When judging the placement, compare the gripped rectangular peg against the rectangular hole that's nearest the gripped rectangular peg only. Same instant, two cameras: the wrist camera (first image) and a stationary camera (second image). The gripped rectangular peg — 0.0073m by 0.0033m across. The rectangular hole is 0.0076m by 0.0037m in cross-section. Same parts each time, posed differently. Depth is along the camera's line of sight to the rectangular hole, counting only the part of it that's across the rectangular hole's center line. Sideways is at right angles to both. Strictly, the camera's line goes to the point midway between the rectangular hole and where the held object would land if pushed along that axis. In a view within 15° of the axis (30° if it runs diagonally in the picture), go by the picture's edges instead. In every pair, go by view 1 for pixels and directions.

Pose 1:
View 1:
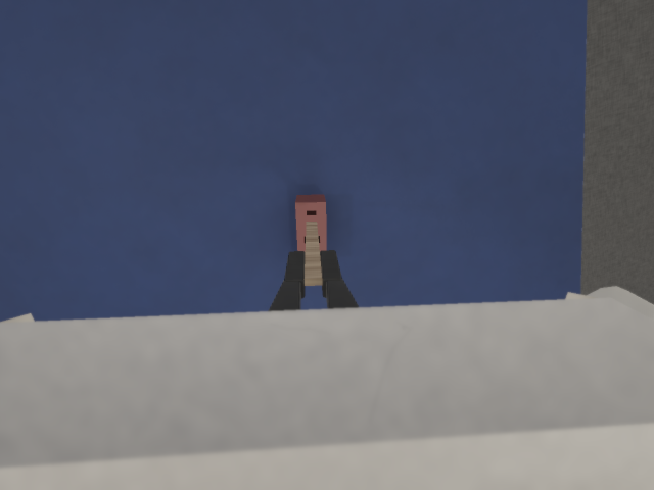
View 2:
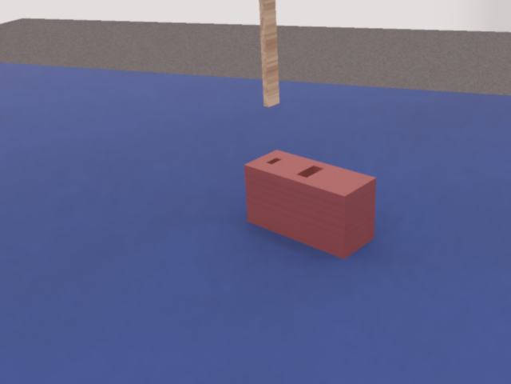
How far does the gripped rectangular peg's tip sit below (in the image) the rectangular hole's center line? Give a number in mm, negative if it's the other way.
0.0
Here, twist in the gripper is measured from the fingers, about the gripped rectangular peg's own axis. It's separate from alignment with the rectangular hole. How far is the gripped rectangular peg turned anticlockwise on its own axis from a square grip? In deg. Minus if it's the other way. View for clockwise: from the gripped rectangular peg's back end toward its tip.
0.0
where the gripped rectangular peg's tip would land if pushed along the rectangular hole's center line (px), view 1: (311, 213)

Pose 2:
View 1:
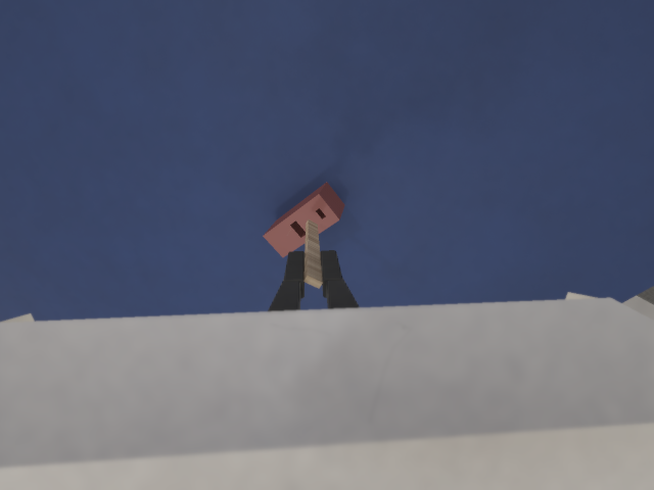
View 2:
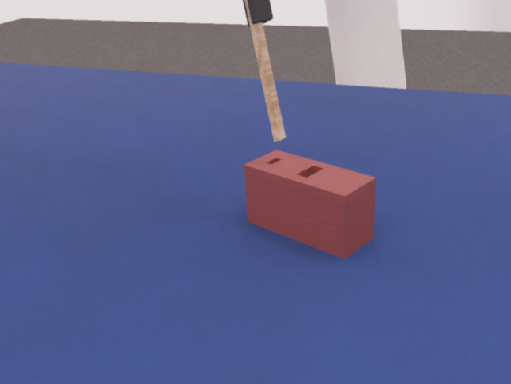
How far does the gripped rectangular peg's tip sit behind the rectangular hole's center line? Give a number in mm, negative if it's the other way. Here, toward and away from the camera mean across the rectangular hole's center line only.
4.2
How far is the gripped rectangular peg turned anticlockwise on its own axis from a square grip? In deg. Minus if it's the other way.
-29.9
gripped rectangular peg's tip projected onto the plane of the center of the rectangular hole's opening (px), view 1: (315, 216)

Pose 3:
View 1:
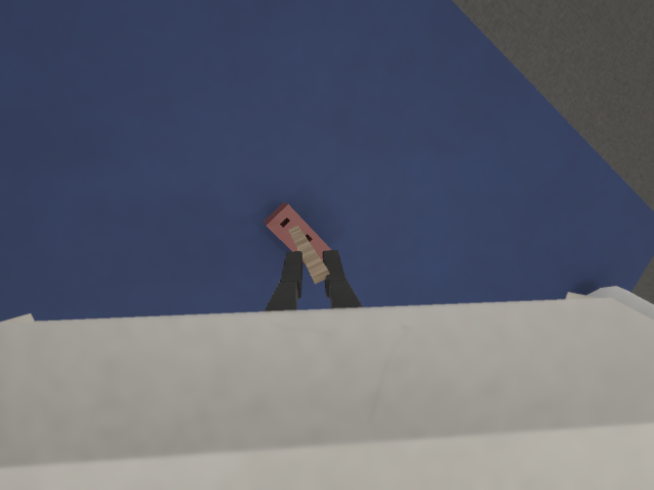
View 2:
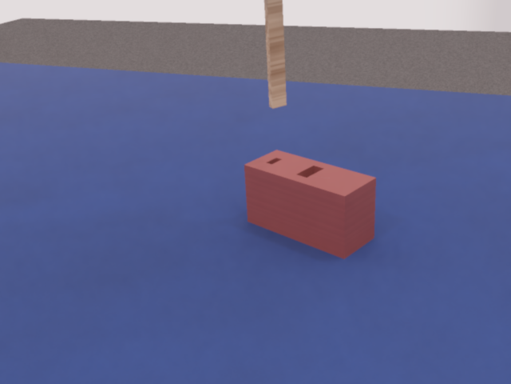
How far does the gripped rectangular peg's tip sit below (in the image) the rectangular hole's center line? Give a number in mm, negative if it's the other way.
1.4
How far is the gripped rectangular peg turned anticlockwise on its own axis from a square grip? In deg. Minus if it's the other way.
20.5
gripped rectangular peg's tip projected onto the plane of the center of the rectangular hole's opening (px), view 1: (288, 224)
